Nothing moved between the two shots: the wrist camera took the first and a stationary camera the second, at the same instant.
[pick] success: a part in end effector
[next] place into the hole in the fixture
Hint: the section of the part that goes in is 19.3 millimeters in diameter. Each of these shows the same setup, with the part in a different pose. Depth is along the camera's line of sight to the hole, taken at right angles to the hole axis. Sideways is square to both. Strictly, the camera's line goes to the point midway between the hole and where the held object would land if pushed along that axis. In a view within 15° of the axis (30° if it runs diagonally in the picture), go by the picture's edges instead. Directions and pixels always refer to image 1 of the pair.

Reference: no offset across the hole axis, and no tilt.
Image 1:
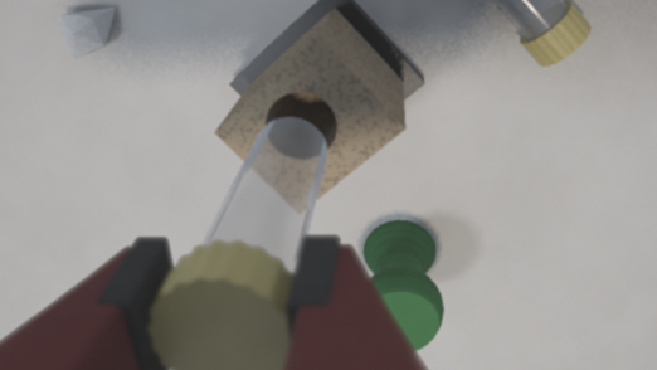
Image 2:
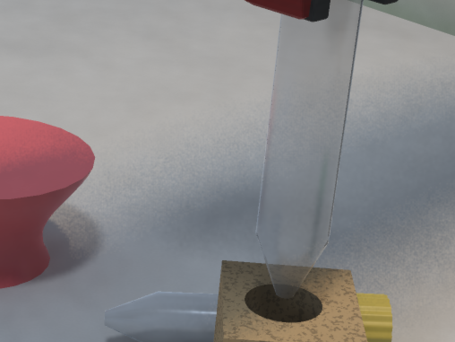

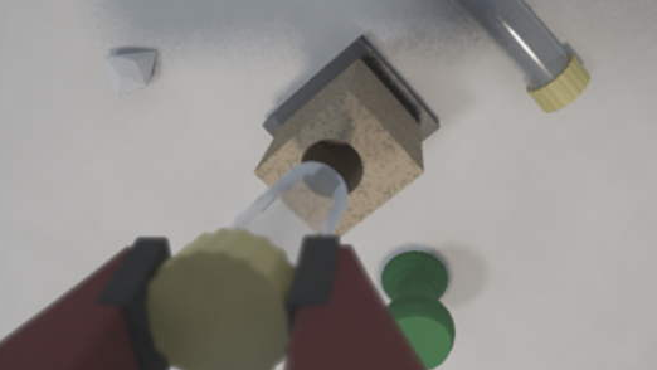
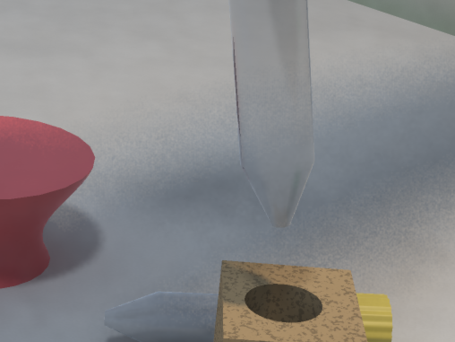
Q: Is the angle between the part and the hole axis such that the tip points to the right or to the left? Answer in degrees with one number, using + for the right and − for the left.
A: 6
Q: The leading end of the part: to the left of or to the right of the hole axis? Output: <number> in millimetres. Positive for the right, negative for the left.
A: -1
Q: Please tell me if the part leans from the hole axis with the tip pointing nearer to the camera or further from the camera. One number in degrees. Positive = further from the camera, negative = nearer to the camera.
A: 8
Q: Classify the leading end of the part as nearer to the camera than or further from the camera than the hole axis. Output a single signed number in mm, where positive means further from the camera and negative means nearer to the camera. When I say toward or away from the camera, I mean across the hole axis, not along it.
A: -4
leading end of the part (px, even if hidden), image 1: (323, 182)
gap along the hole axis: 22 mm

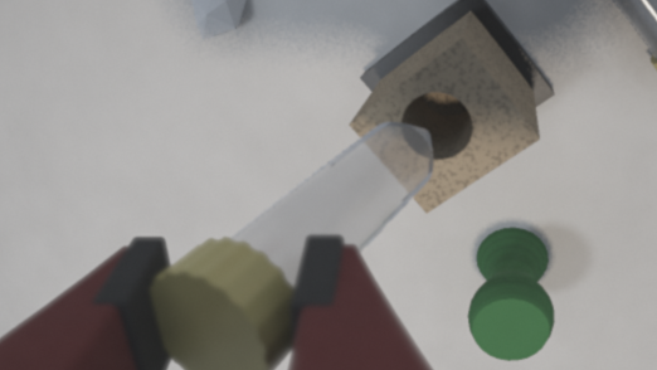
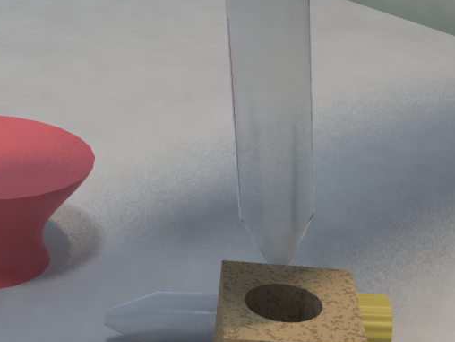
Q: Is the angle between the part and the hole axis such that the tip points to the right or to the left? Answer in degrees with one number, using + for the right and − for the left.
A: 13
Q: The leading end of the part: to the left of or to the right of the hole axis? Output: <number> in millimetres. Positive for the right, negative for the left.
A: -3
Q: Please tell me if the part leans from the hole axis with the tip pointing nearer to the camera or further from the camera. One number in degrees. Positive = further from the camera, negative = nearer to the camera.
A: -4
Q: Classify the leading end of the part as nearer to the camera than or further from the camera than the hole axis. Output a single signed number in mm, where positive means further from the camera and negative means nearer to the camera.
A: 0
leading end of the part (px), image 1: (422, 136)
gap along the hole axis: 12 mm

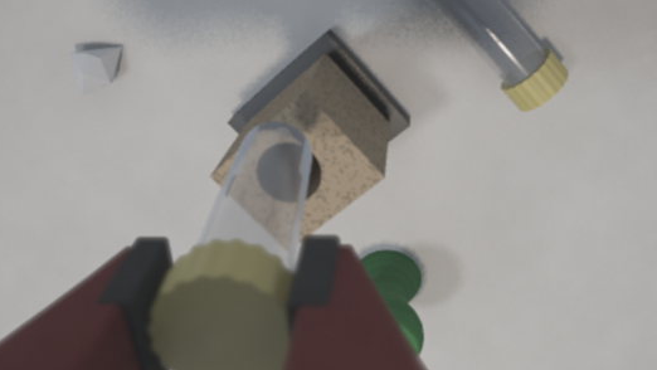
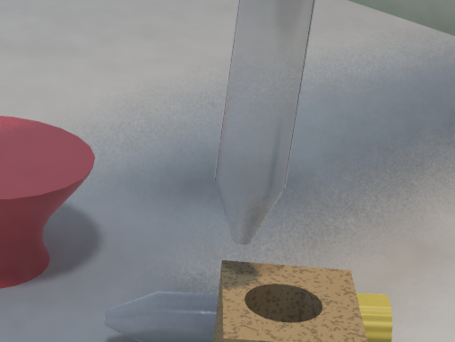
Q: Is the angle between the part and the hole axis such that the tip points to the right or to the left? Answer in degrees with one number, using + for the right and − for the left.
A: -4
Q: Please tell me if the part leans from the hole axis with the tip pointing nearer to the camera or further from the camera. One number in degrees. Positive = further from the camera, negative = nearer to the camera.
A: 3
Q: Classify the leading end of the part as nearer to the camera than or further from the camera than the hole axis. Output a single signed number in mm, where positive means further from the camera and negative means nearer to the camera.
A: -16
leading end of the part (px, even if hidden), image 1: (282, 134)
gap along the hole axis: 11 mm
